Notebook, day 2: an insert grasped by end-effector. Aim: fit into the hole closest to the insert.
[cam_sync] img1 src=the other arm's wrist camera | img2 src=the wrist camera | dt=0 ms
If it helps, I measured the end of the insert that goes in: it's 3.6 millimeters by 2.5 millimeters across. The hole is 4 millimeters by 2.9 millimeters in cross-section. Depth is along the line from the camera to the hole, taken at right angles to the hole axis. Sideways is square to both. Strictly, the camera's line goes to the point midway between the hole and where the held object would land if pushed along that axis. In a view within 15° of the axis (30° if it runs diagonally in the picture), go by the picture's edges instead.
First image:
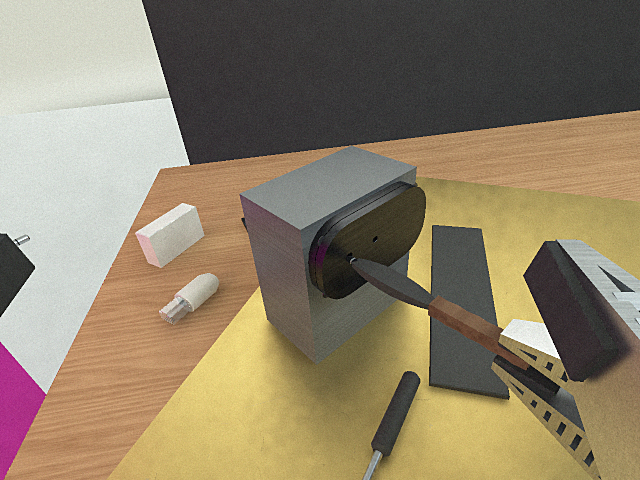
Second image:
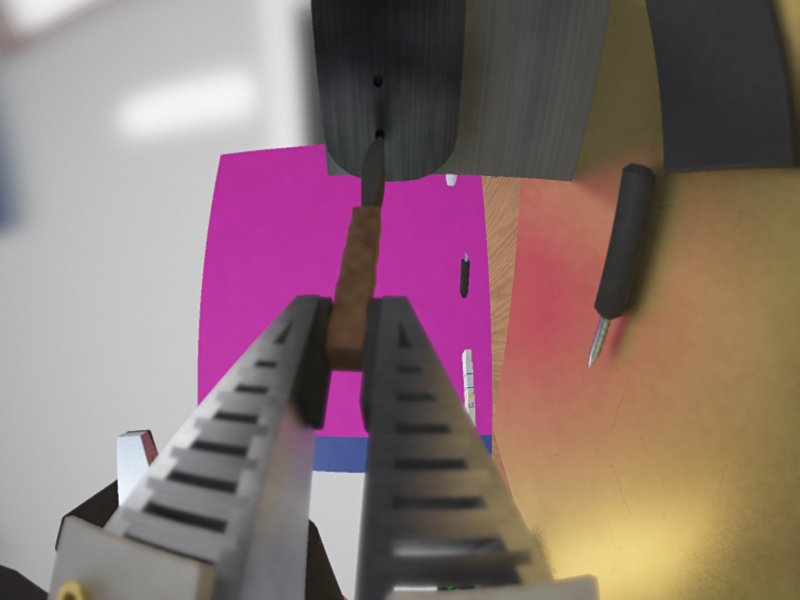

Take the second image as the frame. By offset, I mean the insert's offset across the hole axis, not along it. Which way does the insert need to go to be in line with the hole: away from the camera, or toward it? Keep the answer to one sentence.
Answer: It needs to go toward the camera.
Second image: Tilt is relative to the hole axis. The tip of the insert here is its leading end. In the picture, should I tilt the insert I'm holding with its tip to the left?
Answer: Yes
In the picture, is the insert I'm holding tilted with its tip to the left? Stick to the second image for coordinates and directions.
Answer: No
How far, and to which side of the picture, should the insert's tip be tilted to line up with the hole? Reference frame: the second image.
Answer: 2° to the left
